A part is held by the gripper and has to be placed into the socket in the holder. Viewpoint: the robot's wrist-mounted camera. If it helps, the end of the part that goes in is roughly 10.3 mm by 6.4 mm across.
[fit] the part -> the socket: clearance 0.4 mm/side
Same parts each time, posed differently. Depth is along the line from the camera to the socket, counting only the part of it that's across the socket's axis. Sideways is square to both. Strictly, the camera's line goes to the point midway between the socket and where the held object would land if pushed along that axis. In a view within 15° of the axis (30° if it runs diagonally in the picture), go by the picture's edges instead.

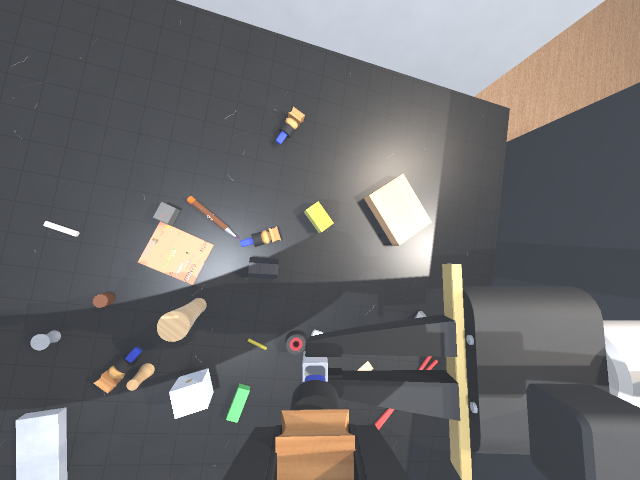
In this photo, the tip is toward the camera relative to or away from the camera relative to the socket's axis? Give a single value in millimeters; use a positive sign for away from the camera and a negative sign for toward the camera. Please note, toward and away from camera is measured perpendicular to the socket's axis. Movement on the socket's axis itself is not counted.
0.0
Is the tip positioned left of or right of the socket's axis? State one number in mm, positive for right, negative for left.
0.0
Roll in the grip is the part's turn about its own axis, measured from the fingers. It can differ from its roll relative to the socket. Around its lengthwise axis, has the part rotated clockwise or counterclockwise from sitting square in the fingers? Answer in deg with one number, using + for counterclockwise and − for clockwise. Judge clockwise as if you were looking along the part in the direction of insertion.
0.0
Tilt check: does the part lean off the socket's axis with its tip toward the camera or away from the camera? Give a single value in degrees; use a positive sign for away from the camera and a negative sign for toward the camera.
0.0
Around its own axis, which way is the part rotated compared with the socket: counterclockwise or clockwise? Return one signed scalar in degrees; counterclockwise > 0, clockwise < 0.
0.0
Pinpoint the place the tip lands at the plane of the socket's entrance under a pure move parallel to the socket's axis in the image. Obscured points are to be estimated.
[315, 372]
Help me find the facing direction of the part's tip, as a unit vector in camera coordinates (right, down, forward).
[-0.02, 0.08, 1.00]
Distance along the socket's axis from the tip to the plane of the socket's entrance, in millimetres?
8.8 mm

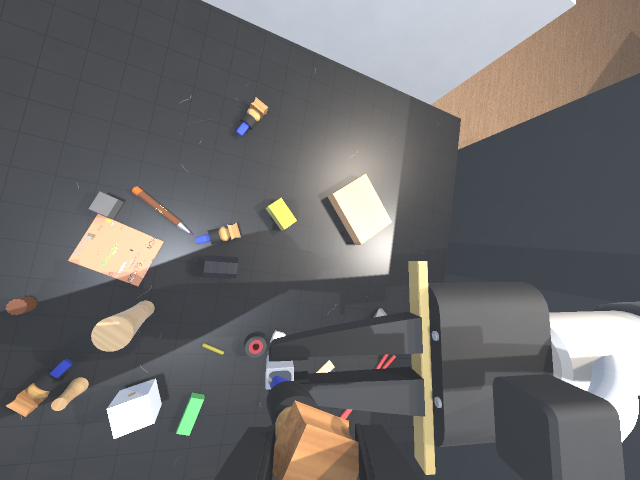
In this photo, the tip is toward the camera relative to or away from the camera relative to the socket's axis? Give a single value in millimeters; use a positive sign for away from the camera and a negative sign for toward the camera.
1.5
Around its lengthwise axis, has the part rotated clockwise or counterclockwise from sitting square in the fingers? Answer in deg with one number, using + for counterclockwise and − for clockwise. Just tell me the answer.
-28.5
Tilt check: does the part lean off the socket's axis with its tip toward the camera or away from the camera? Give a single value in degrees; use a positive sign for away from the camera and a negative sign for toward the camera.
-0.8
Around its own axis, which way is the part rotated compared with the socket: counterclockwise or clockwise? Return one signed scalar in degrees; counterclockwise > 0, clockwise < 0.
-28.4
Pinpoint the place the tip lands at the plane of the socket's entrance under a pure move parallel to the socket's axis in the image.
[279, 381]
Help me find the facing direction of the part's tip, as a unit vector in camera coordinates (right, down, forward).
[-0.36, 0.07, 0.93]
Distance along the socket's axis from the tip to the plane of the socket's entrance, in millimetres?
1.0 mm

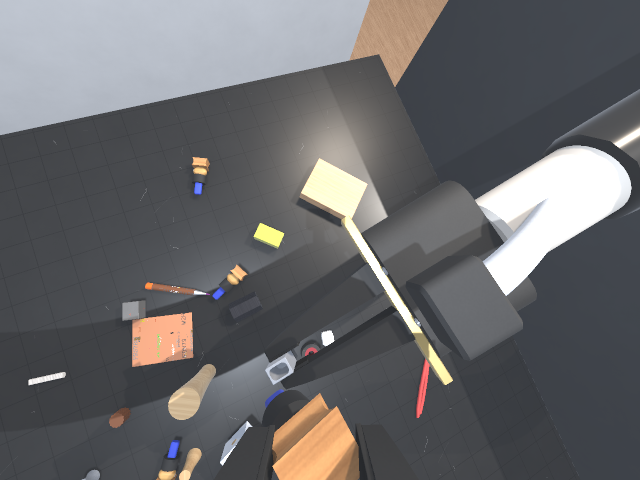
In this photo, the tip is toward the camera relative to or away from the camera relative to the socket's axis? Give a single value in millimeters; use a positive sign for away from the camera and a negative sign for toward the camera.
2.7
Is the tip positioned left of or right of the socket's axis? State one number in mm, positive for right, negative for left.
3.2
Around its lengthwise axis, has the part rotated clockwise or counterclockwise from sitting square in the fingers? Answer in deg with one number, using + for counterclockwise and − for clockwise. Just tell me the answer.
30.5
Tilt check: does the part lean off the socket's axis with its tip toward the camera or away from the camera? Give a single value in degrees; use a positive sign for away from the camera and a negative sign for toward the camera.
15.5
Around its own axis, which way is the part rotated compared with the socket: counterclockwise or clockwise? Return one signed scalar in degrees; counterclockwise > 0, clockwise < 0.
-1.6
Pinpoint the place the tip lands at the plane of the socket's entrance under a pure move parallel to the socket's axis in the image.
[282, 378]
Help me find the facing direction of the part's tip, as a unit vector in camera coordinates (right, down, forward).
[-0.39, 0.22, 0.89]
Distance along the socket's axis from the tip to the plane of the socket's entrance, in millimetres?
24.6 mm

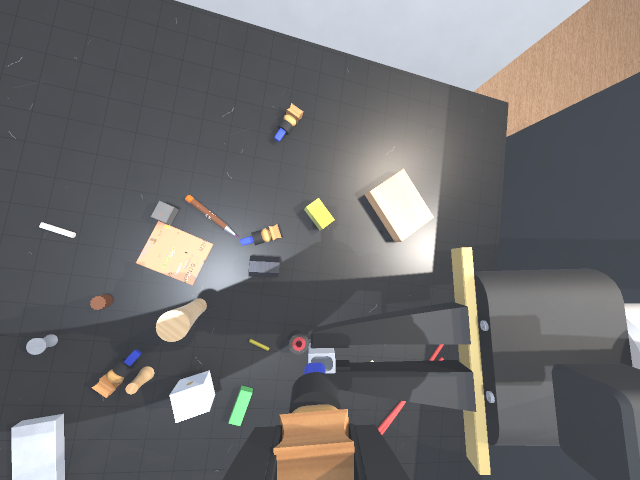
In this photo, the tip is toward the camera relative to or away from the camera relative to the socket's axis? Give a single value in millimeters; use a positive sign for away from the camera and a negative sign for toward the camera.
1.3
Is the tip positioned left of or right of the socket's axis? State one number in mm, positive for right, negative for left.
-3.6
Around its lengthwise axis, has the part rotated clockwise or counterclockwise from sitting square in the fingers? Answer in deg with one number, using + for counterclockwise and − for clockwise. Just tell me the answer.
3.5
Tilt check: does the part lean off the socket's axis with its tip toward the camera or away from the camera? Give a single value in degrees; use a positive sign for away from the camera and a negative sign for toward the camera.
-8.4
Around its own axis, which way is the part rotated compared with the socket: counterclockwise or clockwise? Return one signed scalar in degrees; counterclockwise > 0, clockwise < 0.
2.3
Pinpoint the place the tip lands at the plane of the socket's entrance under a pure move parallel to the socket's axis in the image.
[314, 366]
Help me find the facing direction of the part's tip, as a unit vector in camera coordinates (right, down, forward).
[-0.03, -0.05, 1.00]
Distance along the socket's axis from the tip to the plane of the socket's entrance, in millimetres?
1.1 mm

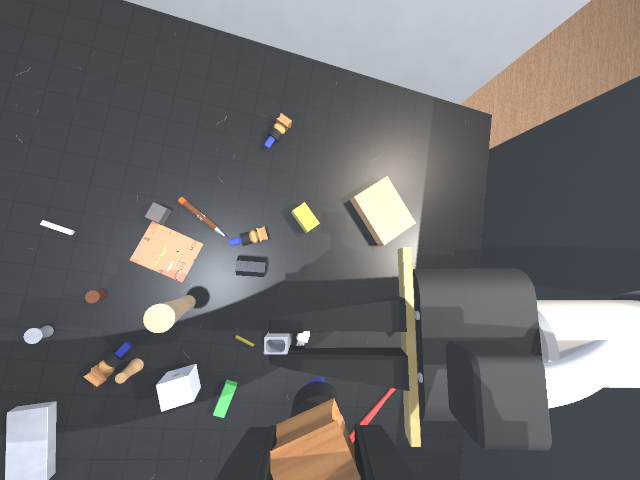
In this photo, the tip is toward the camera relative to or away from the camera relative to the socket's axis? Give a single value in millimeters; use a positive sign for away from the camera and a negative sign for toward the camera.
7.0
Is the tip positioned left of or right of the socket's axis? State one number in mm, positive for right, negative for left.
25.4
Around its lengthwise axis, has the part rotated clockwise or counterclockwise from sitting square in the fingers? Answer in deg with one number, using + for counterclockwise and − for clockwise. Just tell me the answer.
22.7
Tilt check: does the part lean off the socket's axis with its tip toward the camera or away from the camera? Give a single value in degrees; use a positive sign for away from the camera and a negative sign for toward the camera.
0.5
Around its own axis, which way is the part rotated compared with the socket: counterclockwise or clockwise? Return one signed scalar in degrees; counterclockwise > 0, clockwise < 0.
22.7
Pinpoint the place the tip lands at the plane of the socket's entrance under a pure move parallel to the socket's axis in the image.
[315, 368]
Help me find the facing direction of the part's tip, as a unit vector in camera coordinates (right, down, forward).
[-0.02, 0.12, 0.99]
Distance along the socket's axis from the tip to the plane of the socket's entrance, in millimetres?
20.6 mm

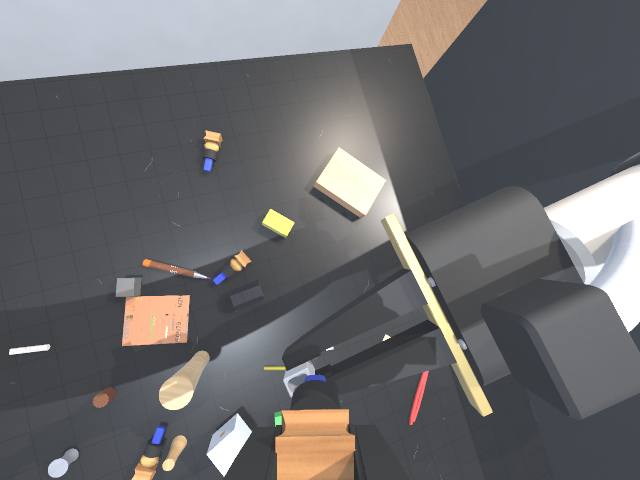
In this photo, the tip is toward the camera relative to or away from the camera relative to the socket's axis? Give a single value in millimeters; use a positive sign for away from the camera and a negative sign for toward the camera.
-2.4
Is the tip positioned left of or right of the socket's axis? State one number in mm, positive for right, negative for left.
7.9
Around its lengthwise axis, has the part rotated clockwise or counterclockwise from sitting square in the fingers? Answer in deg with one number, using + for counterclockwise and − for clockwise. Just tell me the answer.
0.0
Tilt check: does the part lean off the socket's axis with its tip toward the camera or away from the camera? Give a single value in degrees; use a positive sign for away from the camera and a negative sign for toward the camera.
0.0
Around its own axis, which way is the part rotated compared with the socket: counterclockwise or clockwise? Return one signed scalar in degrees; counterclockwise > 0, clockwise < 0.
-24.8
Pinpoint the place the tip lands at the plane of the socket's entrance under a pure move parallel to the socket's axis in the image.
[315, 379]
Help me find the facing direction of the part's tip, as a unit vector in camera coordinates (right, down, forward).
[-0.02, 0.08, 1.00]
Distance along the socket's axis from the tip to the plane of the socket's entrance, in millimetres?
1.2 mm

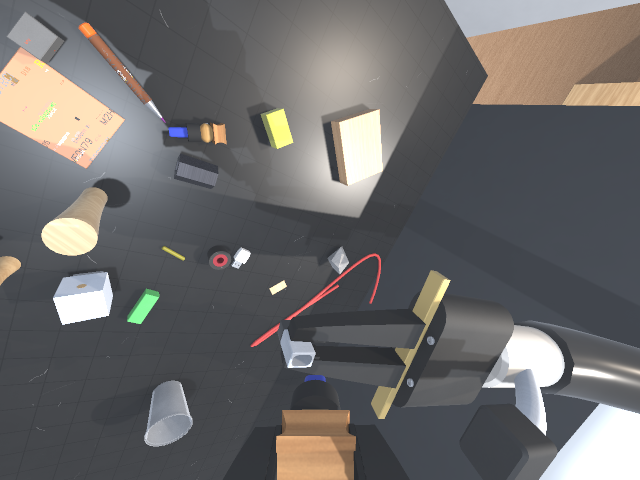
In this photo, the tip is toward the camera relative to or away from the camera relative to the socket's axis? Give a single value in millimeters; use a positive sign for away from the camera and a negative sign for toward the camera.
2.8
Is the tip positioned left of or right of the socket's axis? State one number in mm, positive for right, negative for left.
2.7
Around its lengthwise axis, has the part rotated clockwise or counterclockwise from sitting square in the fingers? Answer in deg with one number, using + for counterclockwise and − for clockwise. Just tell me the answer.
-1.2
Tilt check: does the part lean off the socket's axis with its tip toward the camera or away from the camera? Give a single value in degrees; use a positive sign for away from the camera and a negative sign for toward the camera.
30.6
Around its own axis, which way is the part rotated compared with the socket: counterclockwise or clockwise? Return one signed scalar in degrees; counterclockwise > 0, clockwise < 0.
12.3
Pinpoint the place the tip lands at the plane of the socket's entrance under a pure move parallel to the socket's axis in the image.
[307, 361]
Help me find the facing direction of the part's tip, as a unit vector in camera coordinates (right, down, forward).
[-0.02, 0.08, 1.00]
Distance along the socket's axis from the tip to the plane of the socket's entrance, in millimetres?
12.0 mm

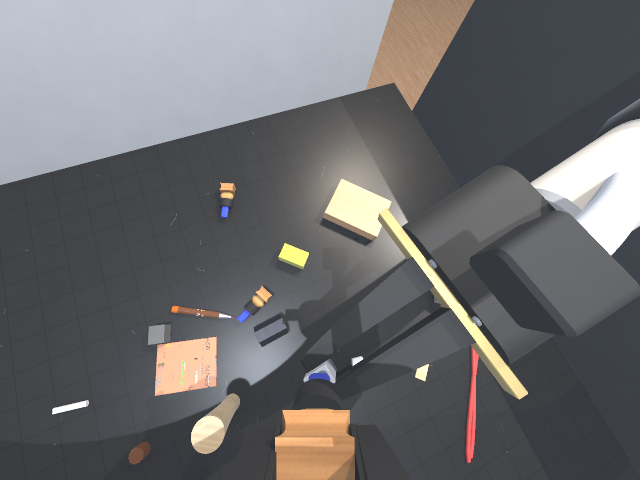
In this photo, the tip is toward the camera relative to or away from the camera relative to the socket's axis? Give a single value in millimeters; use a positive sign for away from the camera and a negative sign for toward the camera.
-1.8
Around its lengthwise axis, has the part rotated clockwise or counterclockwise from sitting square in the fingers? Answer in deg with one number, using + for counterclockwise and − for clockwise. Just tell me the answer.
0.2
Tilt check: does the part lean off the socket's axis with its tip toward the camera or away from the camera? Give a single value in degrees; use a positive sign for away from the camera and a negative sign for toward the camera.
-8.6
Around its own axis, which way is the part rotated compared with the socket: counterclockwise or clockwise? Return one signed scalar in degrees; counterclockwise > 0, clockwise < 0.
-32.3
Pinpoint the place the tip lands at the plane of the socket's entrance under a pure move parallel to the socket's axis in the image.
[319, 377]
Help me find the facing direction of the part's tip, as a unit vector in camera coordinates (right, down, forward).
[0.02, 0.06, 1.00]
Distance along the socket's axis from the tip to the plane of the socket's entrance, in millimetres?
2.1 mm
